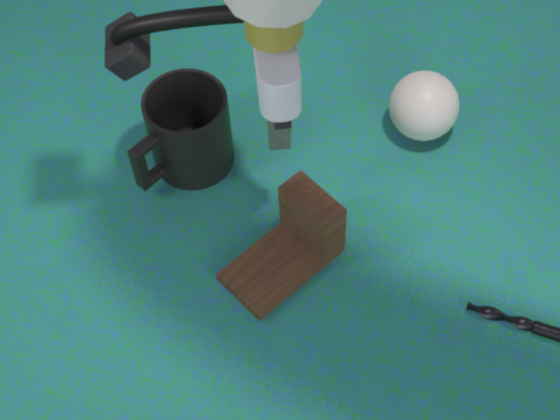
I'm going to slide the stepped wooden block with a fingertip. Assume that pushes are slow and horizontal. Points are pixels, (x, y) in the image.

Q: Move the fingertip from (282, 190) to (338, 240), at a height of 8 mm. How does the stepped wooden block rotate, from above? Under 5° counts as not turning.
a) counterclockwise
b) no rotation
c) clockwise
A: c
